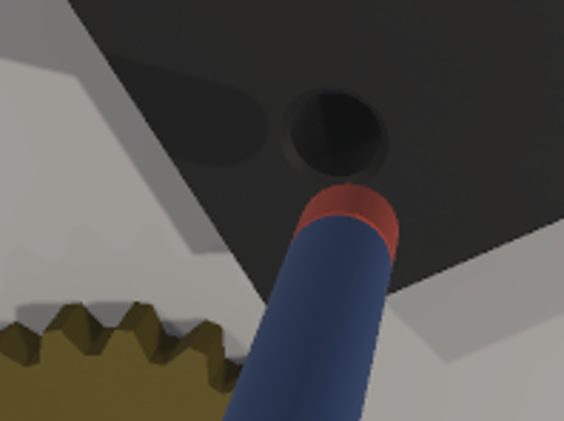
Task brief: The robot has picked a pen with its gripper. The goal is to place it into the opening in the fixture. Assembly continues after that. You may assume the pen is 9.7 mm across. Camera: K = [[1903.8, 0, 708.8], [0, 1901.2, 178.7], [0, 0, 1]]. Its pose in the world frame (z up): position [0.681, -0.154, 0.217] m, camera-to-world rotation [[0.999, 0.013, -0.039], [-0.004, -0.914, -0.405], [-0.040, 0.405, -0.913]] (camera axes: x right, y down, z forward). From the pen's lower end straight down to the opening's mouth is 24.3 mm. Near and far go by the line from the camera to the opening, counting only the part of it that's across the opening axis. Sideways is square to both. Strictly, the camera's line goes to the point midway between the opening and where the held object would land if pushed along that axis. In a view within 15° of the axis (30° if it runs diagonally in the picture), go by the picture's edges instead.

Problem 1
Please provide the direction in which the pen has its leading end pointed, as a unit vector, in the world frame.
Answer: [-0.14, -0.15, -0.98]

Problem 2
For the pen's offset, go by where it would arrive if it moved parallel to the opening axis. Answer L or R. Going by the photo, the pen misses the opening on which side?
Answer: R

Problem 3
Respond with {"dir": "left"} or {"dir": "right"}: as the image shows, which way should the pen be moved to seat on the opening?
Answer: {"dir": "left"}

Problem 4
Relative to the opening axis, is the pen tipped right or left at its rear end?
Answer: right

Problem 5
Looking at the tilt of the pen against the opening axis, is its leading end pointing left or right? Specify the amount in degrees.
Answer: left, 3°

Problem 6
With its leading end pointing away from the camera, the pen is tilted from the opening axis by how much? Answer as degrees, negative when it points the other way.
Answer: +11

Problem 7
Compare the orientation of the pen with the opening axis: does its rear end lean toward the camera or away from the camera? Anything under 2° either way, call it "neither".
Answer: toward

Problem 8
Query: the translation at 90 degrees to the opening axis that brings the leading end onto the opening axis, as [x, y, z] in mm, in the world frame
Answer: [-7.0, -0.5, 0.0]

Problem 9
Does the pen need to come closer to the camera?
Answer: No.

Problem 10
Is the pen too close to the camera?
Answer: Yes.

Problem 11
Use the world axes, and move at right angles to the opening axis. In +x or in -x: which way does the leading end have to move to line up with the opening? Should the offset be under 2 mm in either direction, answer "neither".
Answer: -x
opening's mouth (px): (334, 138)
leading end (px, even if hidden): (349, 228)
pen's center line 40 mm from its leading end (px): (307, 373)
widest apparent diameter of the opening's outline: 94 px
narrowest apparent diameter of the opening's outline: 82 px
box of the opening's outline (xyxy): [288, 95, 379, 180]
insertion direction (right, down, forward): [0.04, -0.40, 0.91]
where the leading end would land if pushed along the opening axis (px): (396, 134)
